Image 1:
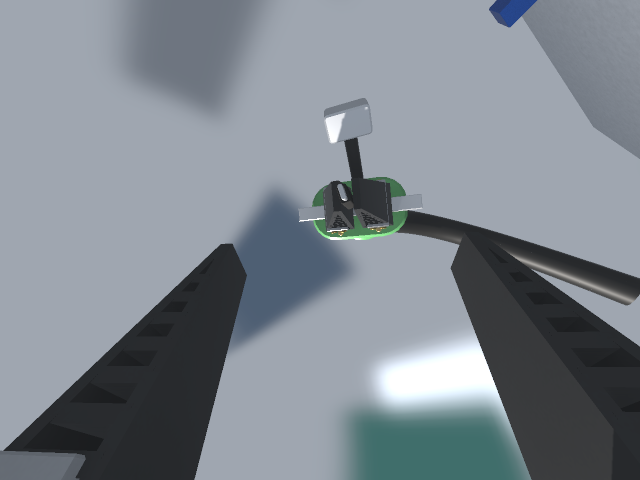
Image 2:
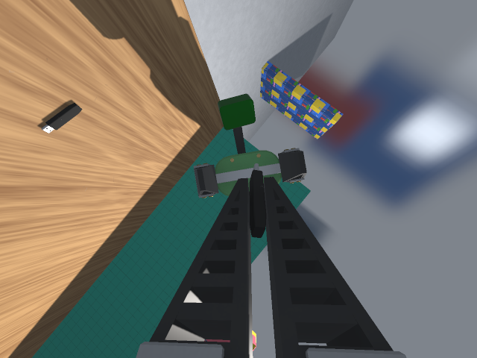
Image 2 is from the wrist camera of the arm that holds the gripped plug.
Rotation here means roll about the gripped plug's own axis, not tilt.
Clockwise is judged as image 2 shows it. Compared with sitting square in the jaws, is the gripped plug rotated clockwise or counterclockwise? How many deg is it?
clockwise, 14 deg
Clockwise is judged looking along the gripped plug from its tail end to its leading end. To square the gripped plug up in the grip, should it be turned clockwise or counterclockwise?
counterclockwise
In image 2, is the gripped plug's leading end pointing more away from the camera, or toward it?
away
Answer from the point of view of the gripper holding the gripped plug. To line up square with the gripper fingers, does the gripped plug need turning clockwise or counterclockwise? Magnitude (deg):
counterclockwise, 14 deg
